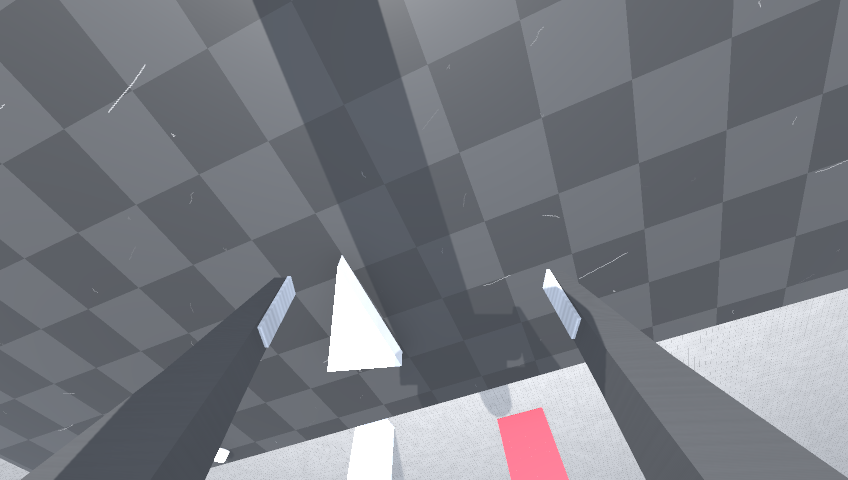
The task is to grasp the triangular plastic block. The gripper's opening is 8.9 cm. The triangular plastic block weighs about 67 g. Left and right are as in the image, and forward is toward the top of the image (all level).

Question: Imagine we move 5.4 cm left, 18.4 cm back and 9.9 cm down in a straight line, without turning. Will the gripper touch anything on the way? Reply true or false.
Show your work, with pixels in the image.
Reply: Path of the gripper's tip: [419, 281] to [360, 380]
Height above the table: 13.2 cm to 3.3 cm
Nothing is in the way.
Answer: false
